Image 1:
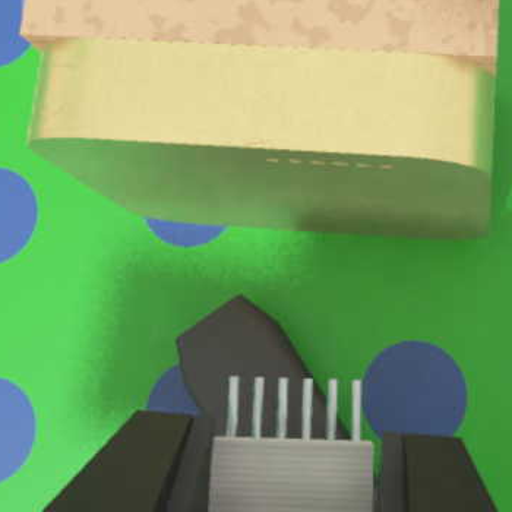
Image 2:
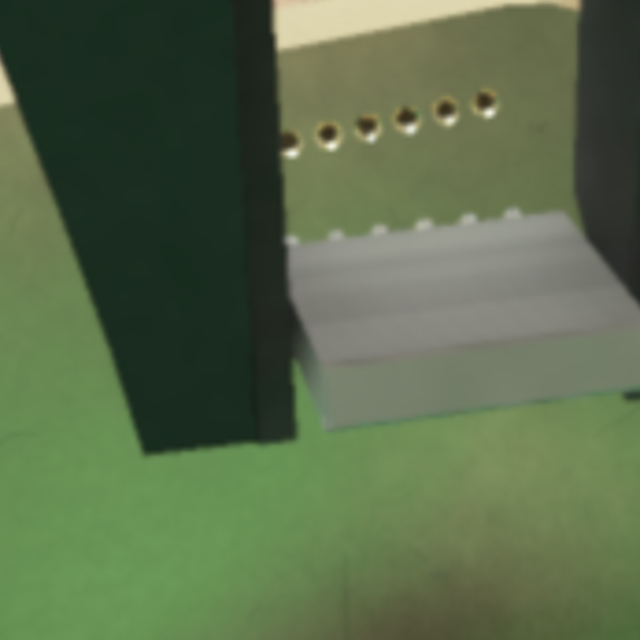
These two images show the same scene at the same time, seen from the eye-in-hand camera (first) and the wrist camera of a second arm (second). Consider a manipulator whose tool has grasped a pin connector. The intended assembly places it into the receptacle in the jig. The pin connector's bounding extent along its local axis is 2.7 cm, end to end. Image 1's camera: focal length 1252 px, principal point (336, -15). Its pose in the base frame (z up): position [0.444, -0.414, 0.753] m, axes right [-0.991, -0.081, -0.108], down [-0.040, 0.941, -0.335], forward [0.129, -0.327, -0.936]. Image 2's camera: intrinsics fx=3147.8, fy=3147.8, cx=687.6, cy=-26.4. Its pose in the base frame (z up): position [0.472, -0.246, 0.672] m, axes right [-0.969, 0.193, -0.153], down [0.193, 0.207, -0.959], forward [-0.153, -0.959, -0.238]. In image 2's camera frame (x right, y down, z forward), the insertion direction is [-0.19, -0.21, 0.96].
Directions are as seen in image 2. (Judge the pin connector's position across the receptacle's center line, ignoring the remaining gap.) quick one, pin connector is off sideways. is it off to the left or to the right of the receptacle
to the left

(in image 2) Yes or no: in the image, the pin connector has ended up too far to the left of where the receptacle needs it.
Yes

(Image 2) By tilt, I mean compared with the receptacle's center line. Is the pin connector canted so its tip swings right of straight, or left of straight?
Left

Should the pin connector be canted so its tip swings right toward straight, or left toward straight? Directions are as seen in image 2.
Right

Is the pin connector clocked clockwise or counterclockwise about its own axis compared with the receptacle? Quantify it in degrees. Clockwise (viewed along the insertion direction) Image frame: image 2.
clockwise, 6 degrees

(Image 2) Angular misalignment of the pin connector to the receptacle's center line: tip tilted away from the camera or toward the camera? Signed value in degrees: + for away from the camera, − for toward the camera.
0
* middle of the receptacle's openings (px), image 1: (328, 163)
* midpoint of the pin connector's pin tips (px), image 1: (296, 378)
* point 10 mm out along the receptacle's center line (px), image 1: (320, 255)
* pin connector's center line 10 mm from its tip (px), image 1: (292, 482)
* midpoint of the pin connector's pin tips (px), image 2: (402, 230)
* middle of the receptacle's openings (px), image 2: (387, 122)
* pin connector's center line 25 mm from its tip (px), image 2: (482, 363)
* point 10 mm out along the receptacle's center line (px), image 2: (404, 164)
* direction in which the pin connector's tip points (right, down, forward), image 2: [-0.24, -0.18, 0.95]
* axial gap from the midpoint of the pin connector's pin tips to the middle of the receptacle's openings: 22.7 mm
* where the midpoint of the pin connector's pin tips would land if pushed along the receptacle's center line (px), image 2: (364, 128)
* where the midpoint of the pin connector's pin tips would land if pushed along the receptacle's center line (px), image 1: (314, 162)
